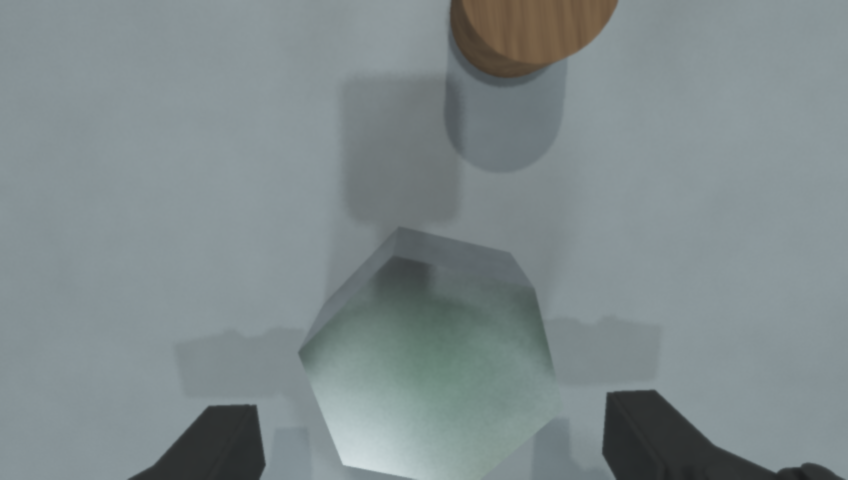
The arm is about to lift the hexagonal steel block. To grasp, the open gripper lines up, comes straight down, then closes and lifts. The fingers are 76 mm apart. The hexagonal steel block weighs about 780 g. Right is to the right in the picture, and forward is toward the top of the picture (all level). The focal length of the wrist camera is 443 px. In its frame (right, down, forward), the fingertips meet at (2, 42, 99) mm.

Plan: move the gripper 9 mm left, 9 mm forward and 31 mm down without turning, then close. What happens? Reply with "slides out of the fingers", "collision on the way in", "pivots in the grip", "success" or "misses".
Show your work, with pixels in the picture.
Open fingertips: (263, 334) and (531, 324)
Their height above the table: 17 mm
Way in: a finger hits the hexagonal steel block at (545, 332).
Answer: collision on the way in
